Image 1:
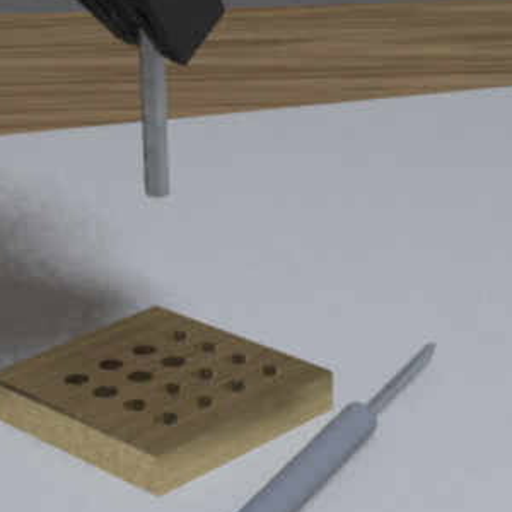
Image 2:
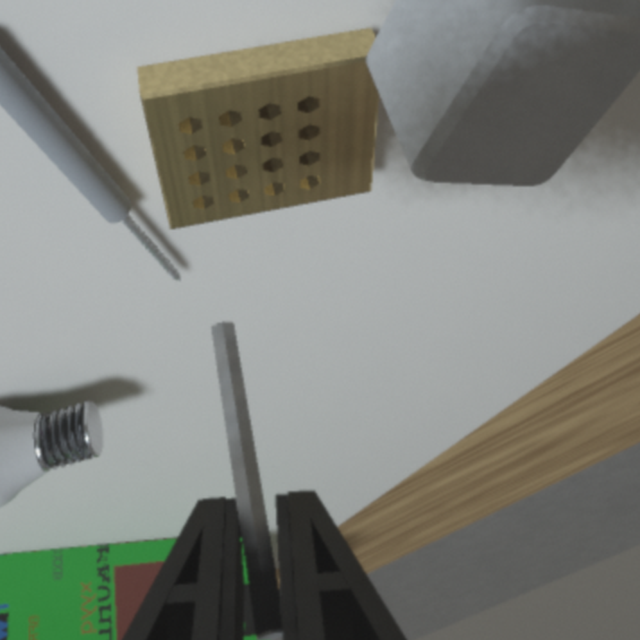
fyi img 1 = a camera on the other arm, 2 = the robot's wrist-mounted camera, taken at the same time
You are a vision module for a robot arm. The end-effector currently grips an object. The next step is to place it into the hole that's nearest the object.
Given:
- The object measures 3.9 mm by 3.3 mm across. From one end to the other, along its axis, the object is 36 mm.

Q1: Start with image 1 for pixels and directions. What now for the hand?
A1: It's lined up and straight, so slide it straight in.
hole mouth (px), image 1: [166, 418]
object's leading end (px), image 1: [157, 194]
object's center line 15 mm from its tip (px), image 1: [153, 98]
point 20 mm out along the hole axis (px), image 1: [161, 304]
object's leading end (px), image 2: [222, 326]
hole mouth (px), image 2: [190, 125]
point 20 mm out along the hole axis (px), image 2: [205, 219]
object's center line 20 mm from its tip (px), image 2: [246, 479]
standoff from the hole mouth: 38.1 mm
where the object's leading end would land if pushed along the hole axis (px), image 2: [190, 125]
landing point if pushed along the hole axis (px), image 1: [166, 418]
